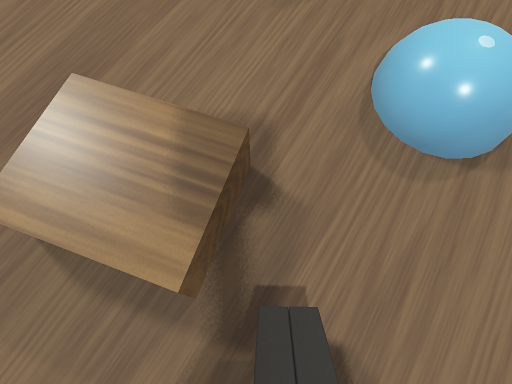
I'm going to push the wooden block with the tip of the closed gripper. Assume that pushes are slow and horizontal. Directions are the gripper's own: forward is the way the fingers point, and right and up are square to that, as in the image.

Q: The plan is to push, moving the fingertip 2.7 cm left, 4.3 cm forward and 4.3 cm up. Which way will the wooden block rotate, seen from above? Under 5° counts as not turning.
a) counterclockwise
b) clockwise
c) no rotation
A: a
